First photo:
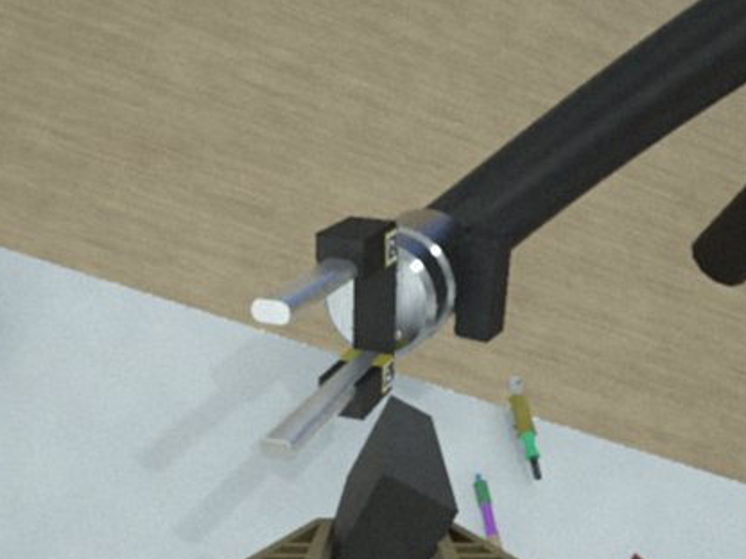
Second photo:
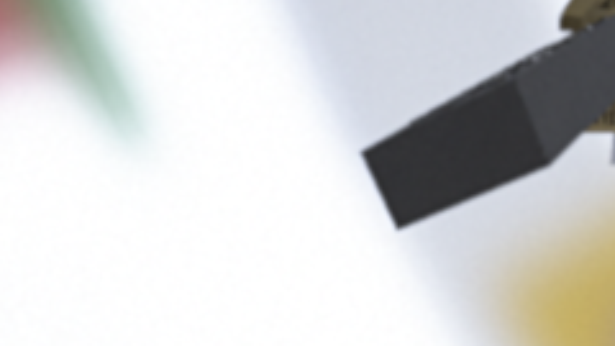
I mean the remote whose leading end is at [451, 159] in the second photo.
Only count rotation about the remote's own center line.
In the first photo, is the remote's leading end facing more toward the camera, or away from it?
Away
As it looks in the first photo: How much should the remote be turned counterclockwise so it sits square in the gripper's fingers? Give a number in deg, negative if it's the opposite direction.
28
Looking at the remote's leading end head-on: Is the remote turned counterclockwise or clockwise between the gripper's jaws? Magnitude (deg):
Counterclockwise, 28 deg
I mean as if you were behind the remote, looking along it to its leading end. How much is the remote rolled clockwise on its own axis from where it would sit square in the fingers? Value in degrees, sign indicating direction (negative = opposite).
28
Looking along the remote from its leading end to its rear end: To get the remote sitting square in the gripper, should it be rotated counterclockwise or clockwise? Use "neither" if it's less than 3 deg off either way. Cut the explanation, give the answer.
Clockwise
